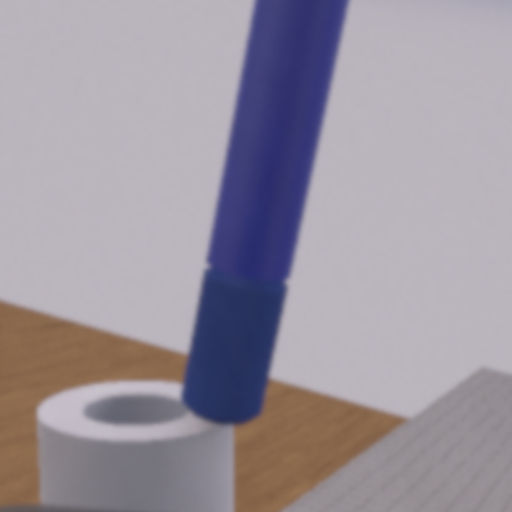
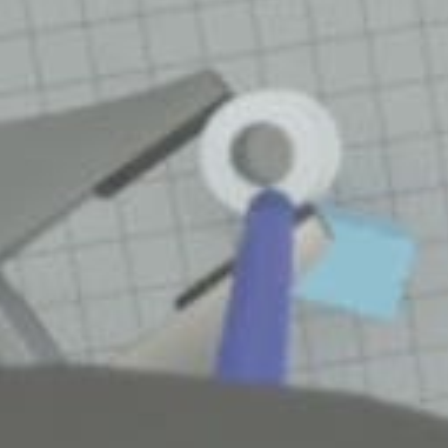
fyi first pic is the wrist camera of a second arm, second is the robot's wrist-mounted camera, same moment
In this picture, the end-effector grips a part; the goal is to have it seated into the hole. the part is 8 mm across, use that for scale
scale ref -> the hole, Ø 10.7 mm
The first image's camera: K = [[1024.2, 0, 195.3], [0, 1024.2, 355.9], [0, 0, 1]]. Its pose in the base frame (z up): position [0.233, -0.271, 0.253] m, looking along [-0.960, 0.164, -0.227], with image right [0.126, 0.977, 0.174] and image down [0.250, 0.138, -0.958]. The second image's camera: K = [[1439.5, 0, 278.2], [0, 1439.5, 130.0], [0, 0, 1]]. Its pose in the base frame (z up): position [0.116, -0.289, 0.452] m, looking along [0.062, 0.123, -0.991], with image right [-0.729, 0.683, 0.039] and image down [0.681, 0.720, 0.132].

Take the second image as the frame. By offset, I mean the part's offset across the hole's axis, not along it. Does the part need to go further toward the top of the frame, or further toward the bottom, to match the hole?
Further toward the top

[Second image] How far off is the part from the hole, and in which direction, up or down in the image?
9 mm down

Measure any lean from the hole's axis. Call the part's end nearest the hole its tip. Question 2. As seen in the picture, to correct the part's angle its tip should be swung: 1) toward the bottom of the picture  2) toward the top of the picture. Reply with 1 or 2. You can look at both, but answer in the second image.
1

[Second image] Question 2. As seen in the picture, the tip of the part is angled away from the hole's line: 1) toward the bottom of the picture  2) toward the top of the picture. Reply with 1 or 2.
2

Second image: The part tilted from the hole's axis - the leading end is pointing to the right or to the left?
Left

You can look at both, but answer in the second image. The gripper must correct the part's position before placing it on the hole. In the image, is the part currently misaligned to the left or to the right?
To the right

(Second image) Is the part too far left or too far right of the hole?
right
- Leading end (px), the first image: [219, 413]
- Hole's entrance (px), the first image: [136, 408]
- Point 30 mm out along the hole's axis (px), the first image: [131, 98]
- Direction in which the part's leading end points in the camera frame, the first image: [-0.18, 0.94, 0.31]
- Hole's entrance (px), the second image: [261, 154]
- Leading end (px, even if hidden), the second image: [271, 210]
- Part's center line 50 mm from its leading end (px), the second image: [259, 304]
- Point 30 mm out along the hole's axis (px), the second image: [241, 158]
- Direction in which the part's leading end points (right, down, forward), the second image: [0.02, -0.18, 0.98]
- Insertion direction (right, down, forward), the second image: [0.08, 0.00, 1.00]
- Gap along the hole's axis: 1 mm
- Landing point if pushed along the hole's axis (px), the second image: [271, 210]
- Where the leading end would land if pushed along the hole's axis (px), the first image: [219, 420]

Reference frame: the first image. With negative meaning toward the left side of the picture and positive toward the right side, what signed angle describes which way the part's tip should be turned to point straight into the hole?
+10°

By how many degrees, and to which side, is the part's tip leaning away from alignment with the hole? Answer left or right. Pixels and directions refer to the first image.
10 degrees, left

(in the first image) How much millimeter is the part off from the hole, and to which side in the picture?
8 mm to the right

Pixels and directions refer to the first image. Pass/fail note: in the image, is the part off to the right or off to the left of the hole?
Off to the right
